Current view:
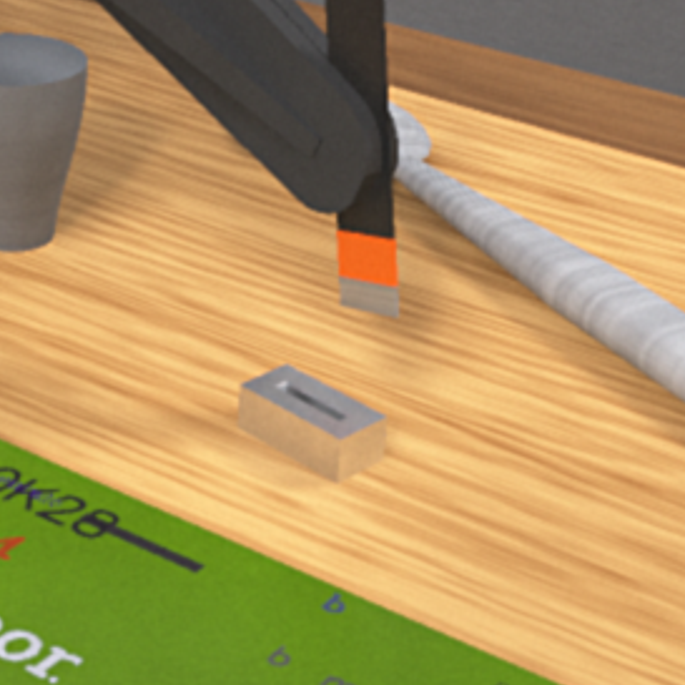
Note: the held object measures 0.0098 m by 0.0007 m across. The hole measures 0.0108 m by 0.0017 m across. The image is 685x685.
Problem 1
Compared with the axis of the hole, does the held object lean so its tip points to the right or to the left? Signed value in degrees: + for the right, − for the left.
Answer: +7.2
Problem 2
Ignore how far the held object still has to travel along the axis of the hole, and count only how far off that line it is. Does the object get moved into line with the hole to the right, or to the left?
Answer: left
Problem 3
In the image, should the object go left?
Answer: Yes
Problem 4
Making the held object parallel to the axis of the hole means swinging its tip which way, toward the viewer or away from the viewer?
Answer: Away
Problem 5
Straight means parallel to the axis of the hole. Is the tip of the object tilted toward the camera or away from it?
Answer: toward
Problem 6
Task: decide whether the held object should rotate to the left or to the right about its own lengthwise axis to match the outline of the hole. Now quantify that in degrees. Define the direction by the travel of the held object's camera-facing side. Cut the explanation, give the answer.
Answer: Right, 1.8°
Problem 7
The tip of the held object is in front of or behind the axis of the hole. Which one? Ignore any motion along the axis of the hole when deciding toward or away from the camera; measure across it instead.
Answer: Behind
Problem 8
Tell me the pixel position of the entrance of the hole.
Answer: [312, 400]
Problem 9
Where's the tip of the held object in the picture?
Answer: [369, 311]
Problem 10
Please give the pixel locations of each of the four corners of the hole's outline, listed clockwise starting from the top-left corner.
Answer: [277, 386], [286, 382], [348, 415], [339, 419]
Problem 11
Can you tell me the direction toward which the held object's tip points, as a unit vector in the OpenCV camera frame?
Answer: [0.06, 0.95, 0.29]
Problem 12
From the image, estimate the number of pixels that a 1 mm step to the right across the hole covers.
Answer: 7.9
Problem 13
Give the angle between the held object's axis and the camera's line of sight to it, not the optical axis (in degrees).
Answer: 74.3°
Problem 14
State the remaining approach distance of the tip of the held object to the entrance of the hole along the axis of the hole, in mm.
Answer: 9.1 mm
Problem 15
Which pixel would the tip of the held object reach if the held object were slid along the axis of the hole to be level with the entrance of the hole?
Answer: [364, 373]
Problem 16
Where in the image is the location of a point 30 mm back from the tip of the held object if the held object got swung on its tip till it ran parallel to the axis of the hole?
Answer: [388, 88]
